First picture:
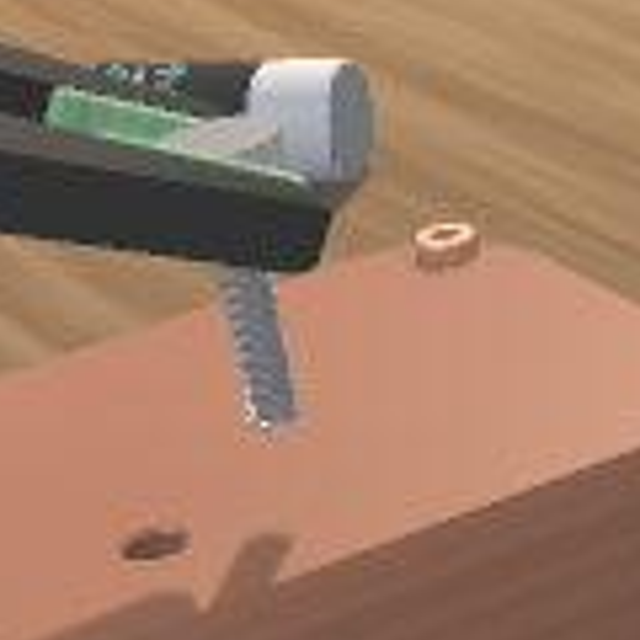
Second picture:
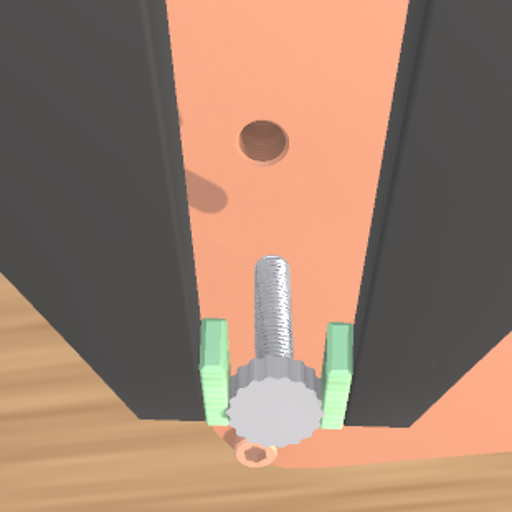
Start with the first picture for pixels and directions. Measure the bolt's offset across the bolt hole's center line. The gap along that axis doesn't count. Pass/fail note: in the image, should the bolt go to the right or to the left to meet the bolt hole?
To the left

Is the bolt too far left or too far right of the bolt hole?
right

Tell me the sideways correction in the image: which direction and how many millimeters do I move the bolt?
Left, 11 mm

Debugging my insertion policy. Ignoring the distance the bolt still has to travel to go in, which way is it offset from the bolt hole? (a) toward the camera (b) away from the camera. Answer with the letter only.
b
